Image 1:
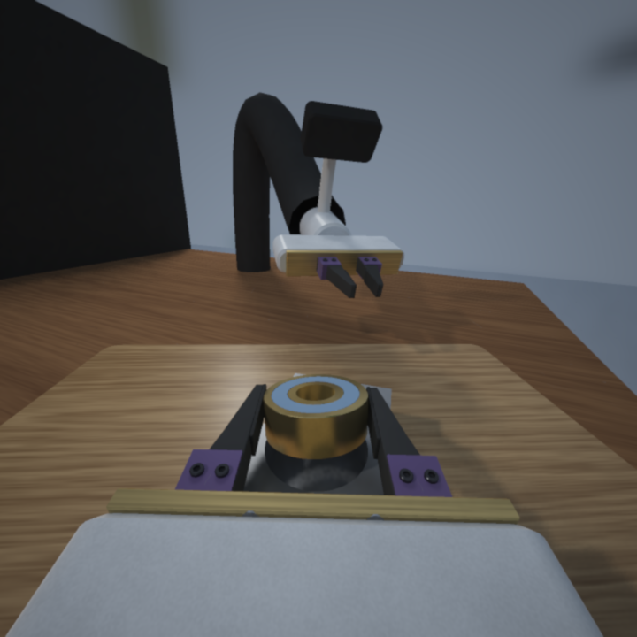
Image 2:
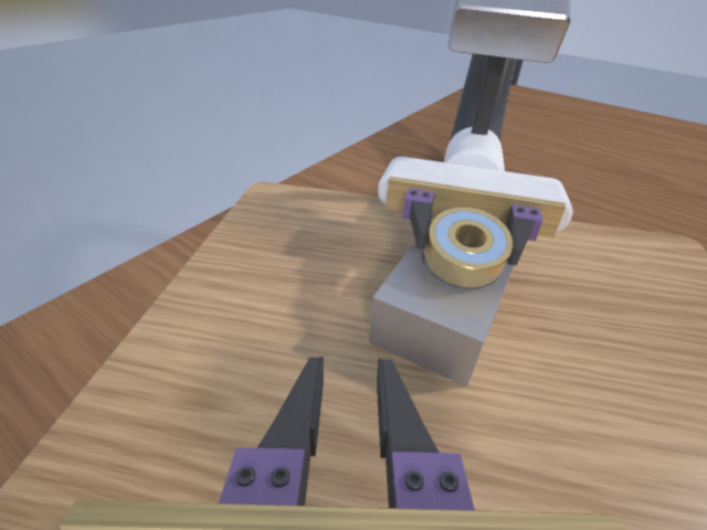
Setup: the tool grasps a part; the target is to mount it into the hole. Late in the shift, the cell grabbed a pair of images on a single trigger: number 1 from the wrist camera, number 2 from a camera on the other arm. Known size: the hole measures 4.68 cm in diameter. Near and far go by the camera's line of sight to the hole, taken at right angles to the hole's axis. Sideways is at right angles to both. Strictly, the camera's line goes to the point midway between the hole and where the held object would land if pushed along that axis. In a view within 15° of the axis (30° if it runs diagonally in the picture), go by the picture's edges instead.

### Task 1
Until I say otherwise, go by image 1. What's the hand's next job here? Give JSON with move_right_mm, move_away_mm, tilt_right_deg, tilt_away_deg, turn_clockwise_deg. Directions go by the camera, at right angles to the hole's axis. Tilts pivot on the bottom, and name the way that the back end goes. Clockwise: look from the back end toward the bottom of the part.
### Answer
{"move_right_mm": 0.2, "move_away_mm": -3.0, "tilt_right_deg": 3, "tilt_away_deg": -12, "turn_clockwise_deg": 0}
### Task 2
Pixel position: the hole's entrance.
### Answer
(316, 444)
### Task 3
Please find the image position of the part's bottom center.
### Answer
(316, 427)
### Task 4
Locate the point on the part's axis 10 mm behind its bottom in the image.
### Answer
(316, 406)
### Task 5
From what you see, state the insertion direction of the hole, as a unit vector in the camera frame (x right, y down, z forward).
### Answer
[-0.03, 0.93, 0.36]
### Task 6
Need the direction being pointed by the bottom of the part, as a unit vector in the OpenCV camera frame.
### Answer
[0.03, 0.99, 0.16]
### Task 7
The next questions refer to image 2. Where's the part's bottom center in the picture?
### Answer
(463, 255)
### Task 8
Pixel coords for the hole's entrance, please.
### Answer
(461, 262)
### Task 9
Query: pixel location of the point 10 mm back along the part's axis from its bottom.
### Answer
(467, 244)
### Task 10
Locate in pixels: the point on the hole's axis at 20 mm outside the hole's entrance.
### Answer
(468, 235)
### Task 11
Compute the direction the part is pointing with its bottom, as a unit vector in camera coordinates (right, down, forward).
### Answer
[-0.03, 0.62, 0.79]
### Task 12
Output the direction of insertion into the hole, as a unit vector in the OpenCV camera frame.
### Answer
[-0.03, 0.77, 0.64]
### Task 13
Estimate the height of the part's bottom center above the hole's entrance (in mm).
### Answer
7.5
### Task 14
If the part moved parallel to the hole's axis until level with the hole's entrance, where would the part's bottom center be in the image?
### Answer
(460, 265)
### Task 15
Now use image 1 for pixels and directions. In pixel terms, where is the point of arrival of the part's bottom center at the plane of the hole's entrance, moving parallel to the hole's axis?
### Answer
(316, 440)
